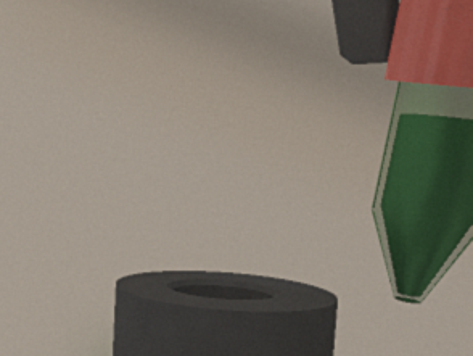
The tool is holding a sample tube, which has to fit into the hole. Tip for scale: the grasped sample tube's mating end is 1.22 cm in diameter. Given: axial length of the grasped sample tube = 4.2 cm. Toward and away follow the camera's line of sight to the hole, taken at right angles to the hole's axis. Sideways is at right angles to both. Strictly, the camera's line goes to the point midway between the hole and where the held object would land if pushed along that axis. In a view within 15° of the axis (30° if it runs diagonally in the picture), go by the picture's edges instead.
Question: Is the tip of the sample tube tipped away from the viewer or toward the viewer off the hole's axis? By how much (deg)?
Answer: Away, 3°

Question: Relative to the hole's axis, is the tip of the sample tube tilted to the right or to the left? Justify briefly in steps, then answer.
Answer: Tip at [407, 300]
30 mm back along its center line: [460, 64]
If it were straight, that would be at [429, 64]
The difference has a component of 30.3 px to the right
At about 9.7 px/mm, that's 30.3 / 9.7 = 3.1 mm
Its tail end leans asin(3.1 / 30) = 6° that way, so its tip points to the left
=> Left

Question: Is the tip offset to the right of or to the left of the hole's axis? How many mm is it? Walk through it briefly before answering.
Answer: Tip at [407, 300], hole at [222, 288]
Gap along the axis ≈ 0.3 mm
Pushed straight in, it lands at [407, 302]
Its miss has a component of 185.5 px to the right
Scale that way ≈ 8.43 px/mm
Offset = 185.5 / 8.43 = 22.0 mm
=> Right, 22.0 mm

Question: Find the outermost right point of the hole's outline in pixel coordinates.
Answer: [273, 293]

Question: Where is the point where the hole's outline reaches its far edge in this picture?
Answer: [226, 281]

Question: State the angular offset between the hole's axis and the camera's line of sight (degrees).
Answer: 79°

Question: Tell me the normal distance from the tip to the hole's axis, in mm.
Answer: 22.1 mm
